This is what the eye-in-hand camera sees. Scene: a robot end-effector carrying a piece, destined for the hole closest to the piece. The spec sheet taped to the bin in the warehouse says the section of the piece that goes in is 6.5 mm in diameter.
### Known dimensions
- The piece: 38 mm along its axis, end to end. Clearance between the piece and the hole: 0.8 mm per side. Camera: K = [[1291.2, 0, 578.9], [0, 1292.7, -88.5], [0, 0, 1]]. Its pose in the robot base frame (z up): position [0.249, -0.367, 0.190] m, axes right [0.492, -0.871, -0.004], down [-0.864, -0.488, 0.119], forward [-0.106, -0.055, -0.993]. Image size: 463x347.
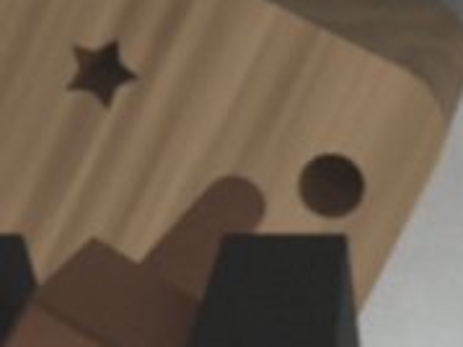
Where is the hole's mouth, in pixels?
(331, 185)
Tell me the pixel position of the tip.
(234, 206)
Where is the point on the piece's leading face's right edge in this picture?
(266, 206)
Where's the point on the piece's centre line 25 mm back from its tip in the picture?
(137, 322)
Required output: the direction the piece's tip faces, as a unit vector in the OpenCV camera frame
[0.05, -0.15, 0.99]
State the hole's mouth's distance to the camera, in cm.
16.2 cm
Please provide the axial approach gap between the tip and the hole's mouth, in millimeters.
26.7 mm
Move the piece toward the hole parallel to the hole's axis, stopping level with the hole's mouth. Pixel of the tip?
(294, 129)
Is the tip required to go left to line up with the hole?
No
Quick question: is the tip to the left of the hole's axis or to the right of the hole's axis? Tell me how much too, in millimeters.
Left, 4.3 mm
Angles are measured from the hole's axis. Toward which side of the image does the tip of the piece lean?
Right
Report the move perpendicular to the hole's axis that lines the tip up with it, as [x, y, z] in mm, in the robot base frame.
[-3.9, -7.1, 0.0]
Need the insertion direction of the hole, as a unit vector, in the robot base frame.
[0.00, 0.00, -1.00]
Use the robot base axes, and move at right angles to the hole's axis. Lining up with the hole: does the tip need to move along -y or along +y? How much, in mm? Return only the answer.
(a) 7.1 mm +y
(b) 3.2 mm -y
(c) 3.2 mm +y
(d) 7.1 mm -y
d
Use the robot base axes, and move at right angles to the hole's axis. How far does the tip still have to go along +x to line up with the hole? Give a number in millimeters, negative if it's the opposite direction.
-3.9
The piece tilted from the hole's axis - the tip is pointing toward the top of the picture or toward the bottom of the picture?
Up
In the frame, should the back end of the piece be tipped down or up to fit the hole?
up
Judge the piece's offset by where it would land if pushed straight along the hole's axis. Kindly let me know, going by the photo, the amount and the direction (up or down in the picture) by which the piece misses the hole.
Up, 6.9 mm
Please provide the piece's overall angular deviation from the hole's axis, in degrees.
3 deg
